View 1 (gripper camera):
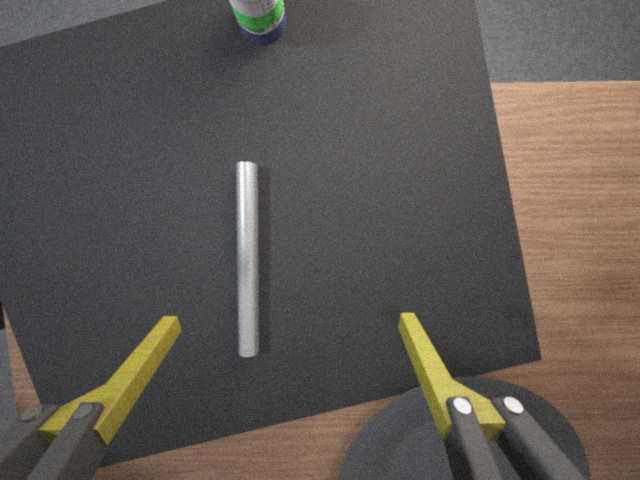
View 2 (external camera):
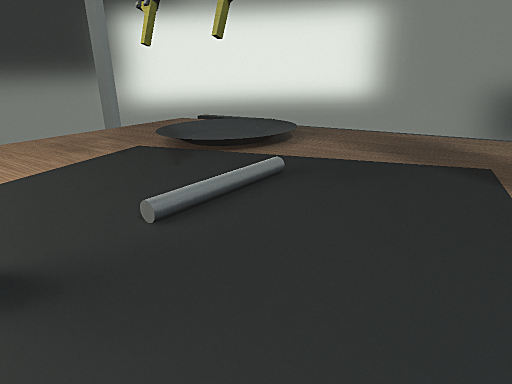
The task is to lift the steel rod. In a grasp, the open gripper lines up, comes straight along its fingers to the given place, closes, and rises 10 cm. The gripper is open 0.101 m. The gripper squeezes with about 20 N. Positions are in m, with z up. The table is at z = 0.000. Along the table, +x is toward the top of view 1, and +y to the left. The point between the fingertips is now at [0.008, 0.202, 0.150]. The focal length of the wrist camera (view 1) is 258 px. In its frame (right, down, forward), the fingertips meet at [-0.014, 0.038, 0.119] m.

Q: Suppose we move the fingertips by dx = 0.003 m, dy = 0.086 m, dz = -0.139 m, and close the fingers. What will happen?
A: It's held firmly, and lifts cleanly.
